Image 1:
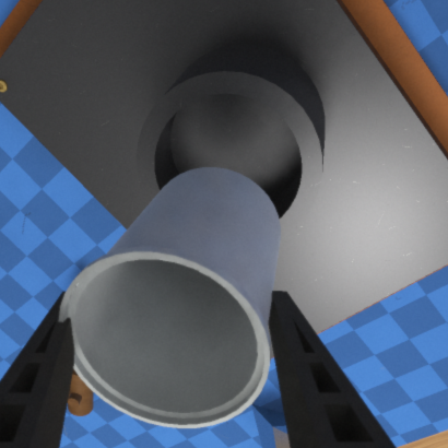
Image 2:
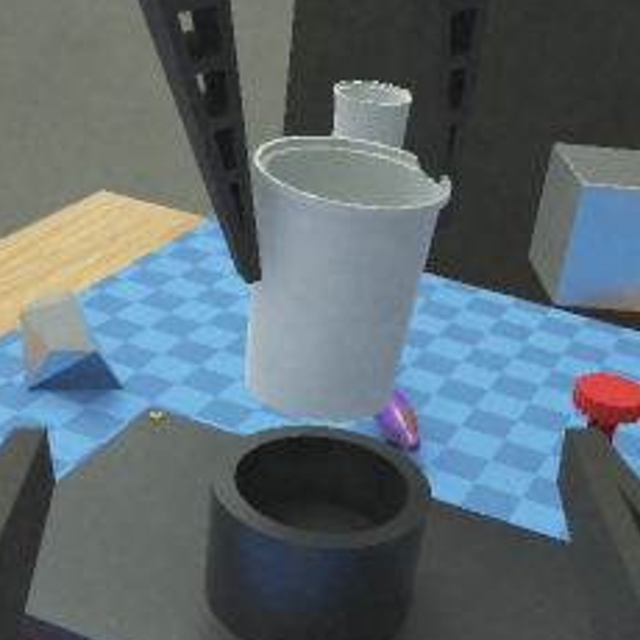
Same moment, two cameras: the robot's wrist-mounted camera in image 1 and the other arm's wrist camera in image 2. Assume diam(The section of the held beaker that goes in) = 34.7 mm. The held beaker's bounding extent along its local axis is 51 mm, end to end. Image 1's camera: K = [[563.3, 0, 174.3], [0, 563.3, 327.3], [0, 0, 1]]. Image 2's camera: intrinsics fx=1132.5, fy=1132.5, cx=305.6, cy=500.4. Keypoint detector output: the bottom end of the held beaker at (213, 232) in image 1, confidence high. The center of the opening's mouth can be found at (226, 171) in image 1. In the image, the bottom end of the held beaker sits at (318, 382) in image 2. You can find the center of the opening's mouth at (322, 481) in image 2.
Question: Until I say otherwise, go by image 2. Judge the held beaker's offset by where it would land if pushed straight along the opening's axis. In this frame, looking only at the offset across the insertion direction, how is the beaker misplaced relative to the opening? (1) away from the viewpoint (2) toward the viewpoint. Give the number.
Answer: 1
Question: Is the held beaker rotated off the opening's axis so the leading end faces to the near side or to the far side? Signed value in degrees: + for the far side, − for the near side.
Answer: 1
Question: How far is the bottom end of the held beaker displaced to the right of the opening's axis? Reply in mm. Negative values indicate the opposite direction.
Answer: -3.8
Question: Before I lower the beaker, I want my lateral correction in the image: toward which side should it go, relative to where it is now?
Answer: The right.
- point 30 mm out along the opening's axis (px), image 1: (206, 218)
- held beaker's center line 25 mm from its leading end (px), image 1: (191, 280)
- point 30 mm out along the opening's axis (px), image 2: (336, 371)
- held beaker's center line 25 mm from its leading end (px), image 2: (334, 284)
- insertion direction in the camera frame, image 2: [-0.10, 0.82, 0.56]
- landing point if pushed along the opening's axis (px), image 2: (308, 466)
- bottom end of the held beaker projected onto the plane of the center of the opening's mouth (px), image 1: (227, 194)
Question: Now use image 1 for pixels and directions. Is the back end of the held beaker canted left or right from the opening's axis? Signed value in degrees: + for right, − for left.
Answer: -2
